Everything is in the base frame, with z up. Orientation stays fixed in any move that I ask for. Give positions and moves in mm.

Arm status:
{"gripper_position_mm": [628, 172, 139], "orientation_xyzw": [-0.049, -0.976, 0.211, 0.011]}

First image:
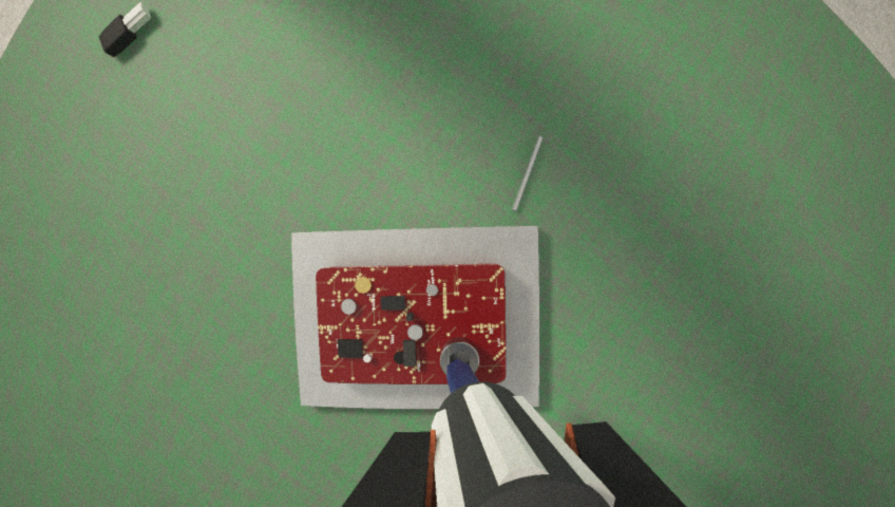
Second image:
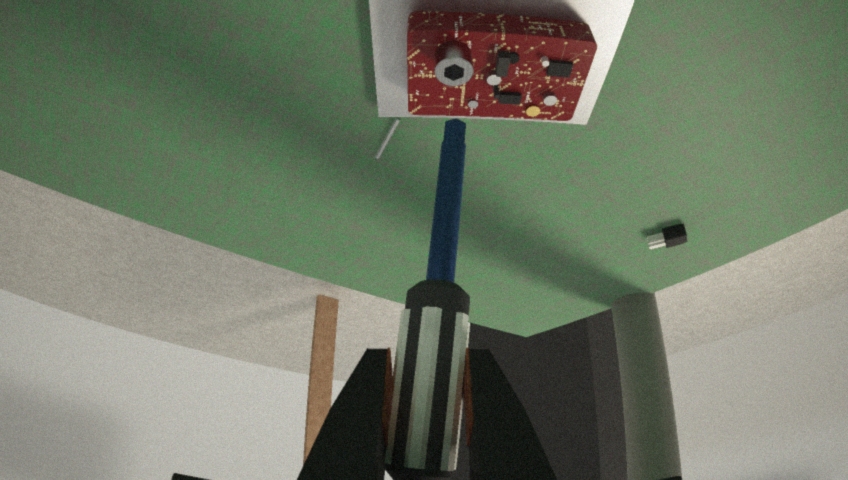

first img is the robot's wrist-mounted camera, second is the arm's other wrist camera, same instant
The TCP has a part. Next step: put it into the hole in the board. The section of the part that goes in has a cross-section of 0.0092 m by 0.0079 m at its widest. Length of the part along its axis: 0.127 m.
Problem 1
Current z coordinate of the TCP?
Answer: 139

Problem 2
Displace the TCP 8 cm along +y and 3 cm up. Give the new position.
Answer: [628, 252, 169]
